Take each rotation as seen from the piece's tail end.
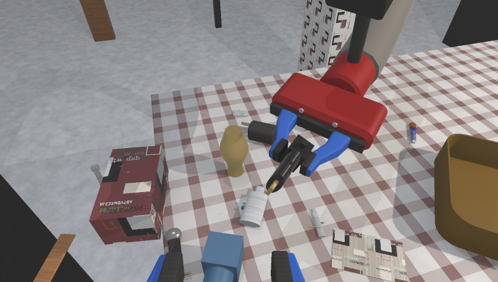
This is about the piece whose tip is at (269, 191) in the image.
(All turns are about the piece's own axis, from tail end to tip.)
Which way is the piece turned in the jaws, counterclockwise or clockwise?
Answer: counterclockwise
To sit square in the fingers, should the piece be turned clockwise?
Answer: yes
